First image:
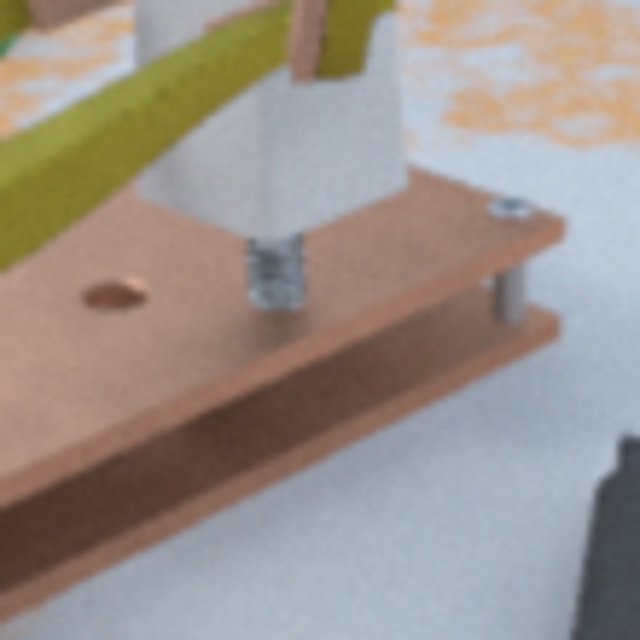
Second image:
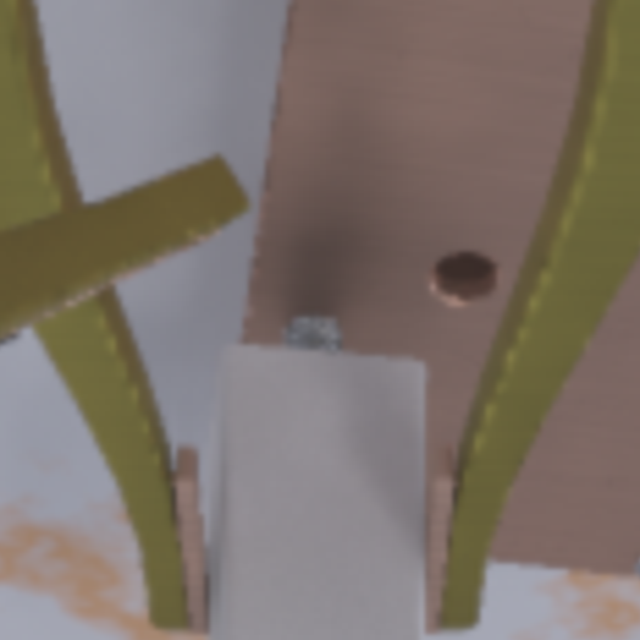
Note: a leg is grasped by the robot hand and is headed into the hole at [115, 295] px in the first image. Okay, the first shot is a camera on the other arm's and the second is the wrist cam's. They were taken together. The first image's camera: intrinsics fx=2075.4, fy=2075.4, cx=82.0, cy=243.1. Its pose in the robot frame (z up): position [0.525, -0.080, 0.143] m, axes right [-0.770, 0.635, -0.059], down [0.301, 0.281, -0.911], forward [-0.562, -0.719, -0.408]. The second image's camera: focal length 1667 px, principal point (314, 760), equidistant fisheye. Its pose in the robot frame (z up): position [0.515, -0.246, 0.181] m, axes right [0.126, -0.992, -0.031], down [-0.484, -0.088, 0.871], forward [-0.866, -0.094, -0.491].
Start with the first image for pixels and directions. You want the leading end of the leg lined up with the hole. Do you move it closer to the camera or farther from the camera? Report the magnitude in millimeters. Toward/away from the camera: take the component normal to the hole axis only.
6 mm farther
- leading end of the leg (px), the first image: (277, 298)
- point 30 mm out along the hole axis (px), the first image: (103, 89)
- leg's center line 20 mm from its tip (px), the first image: (270, 159)
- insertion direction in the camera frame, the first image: [0.06, 0.91, 0.41]
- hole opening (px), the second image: (465, 279)
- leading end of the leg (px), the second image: (312, 333)
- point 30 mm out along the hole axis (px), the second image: (471, 448)
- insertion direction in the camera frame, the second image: [0.03, -0.87, 0.49]
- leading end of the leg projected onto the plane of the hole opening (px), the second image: (312, 326)
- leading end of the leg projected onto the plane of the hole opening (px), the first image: (277, 307)
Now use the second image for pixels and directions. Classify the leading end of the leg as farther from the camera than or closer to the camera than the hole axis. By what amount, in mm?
10 mm farther
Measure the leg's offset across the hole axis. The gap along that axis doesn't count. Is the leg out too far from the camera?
Yes
